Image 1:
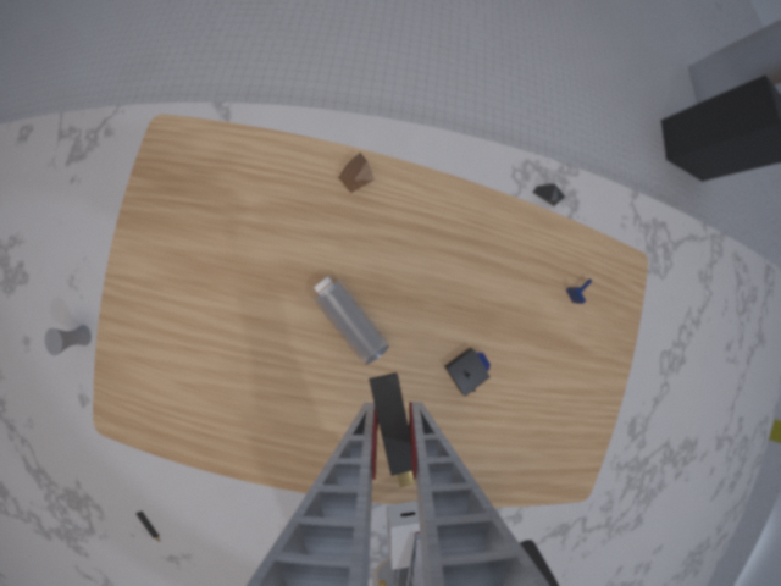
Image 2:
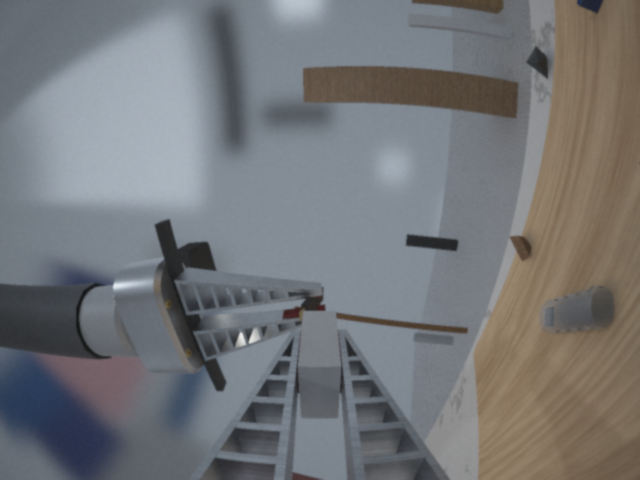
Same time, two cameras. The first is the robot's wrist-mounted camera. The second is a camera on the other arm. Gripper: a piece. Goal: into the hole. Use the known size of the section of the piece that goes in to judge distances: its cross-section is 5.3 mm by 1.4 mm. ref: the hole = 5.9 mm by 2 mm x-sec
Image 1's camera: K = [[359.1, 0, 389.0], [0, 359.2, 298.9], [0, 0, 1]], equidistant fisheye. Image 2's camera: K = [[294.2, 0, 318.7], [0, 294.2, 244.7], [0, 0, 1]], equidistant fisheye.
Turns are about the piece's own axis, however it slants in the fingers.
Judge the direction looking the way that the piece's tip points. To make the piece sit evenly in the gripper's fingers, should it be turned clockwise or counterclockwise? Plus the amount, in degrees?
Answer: clockwise, 9 degrees
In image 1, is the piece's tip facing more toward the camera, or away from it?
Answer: away
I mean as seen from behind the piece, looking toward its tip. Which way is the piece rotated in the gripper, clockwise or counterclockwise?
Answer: counterclockwise
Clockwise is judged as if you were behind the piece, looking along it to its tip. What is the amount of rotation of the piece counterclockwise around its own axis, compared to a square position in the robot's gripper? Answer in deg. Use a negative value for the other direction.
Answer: +9
